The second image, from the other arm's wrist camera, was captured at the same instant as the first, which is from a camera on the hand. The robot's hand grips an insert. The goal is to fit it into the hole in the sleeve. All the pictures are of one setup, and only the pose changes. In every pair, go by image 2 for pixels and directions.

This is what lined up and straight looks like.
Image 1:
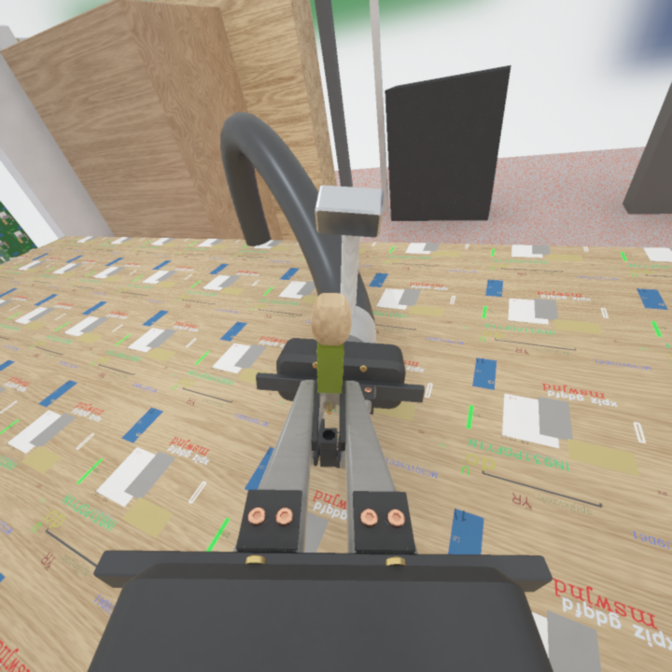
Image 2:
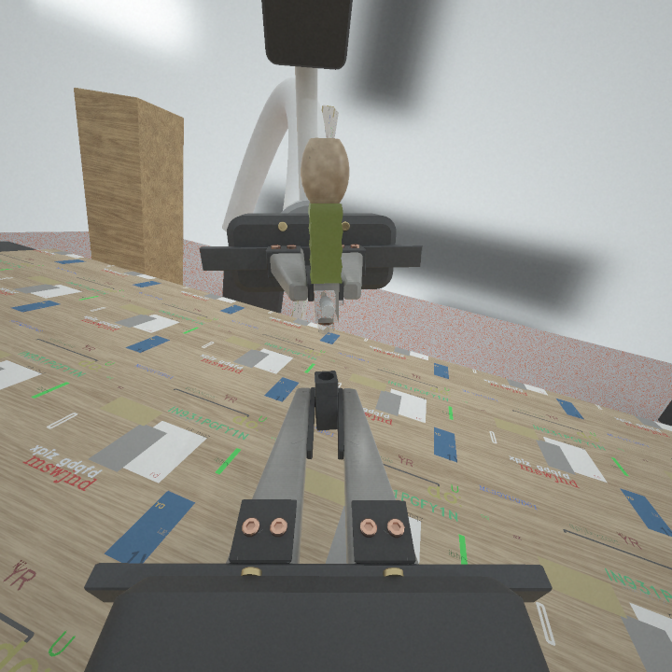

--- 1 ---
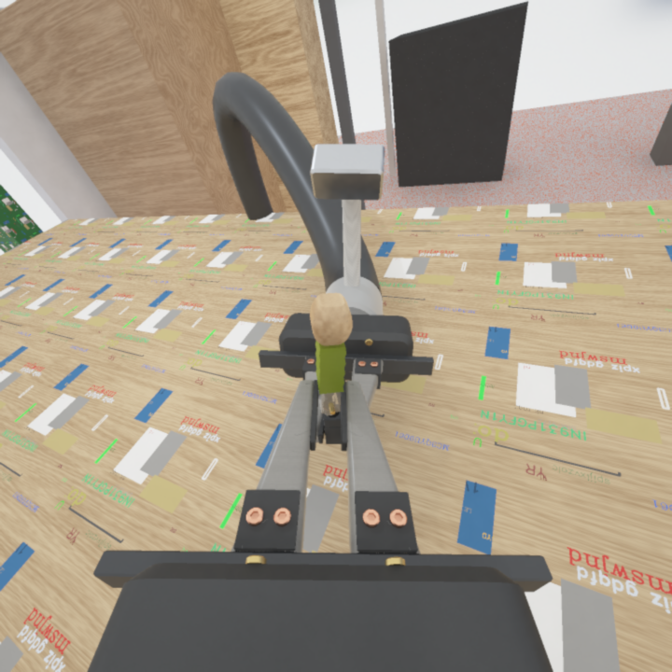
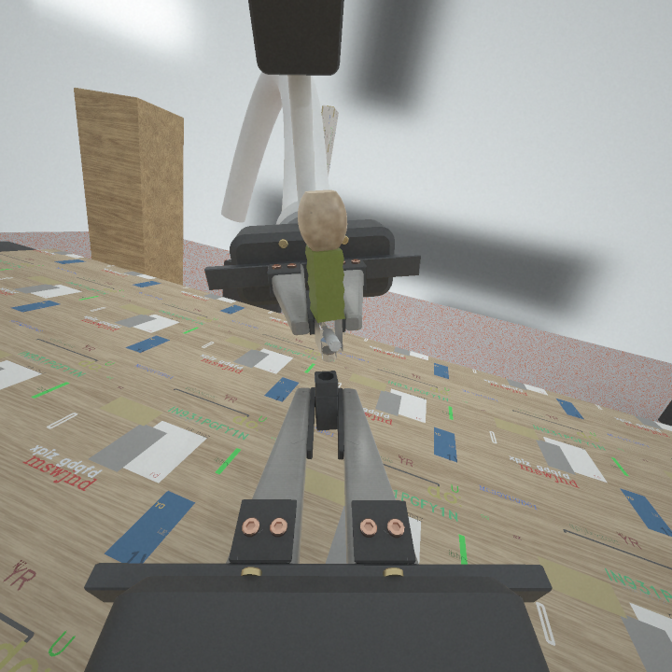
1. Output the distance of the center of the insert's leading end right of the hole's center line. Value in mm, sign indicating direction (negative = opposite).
1.4
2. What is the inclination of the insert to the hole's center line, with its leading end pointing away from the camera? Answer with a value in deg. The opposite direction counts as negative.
5
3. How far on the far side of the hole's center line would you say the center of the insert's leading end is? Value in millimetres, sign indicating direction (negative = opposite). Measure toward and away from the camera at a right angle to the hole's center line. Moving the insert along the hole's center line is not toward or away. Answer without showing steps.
3.5
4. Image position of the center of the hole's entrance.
(326, 376)
